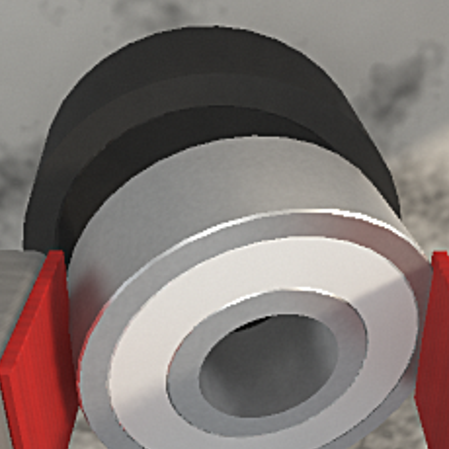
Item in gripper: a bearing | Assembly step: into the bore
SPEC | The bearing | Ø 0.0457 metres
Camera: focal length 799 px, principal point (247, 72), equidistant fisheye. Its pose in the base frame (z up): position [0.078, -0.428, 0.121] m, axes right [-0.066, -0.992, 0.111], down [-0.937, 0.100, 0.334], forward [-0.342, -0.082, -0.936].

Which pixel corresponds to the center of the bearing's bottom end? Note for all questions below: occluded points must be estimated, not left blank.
(235, 285)

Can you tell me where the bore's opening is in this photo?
(215, 254)

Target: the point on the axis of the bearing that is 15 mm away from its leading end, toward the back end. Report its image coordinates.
(266, 360)

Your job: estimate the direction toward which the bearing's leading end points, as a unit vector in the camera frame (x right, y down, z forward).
[-0.26, -0.40, 0.88]

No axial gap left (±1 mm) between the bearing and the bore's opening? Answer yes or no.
No

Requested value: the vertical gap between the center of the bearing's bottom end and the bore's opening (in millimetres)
9.8 mm

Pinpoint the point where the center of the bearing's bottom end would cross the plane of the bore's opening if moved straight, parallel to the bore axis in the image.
(229, 247)

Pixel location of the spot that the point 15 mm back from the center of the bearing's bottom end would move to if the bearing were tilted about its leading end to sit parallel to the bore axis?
(248, 355)

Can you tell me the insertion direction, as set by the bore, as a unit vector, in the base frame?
[0.00, 0.00, -1.00]

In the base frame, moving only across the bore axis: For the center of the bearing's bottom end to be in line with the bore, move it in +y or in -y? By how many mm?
+y, 2.1 mm

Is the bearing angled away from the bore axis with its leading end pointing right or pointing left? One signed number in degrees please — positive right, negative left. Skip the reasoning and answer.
-8

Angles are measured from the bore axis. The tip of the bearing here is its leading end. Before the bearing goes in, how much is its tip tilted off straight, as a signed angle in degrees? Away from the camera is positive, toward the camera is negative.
-5°

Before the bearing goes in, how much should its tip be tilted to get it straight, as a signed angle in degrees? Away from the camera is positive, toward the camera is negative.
+5°

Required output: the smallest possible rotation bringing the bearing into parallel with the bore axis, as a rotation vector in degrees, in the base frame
[-8, 5, 0]

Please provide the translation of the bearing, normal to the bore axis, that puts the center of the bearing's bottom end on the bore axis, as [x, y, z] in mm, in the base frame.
[-1.0, 2.1, 0.0]

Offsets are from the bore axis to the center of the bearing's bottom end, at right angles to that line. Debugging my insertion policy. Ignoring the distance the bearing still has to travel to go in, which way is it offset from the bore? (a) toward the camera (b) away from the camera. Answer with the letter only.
a

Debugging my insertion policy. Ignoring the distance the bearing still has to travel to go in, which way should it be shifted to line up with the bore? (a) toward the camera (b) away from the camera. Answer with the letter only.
b
